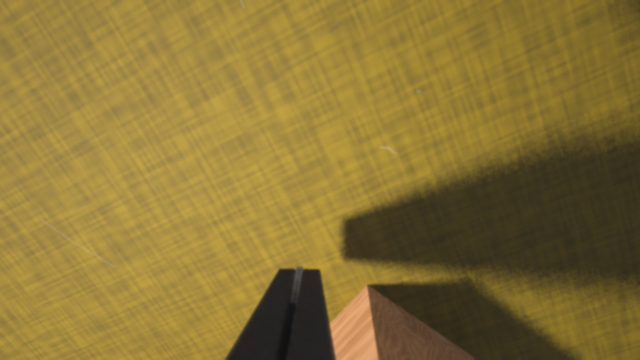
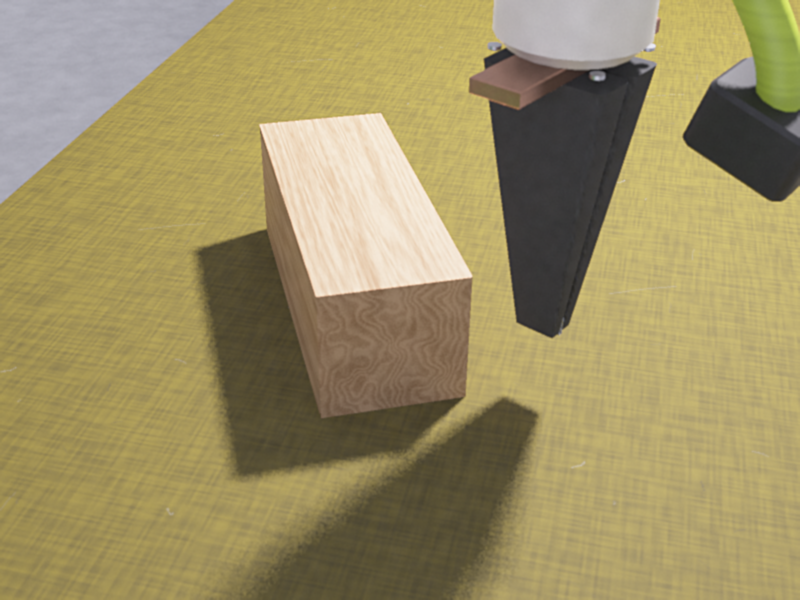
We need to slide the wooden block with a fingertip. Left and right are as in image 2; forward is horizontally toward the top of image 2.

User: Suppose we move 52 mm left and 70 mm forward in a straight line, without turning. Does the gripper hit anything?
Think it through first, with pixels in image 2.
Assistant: Path of the gripper's tip: (542, 326) to (412, 237)
Height above the table: 30 mm to 30 mm
After 43 mm, a finger hits the wooden block at (441, 222).
Answer: Yes
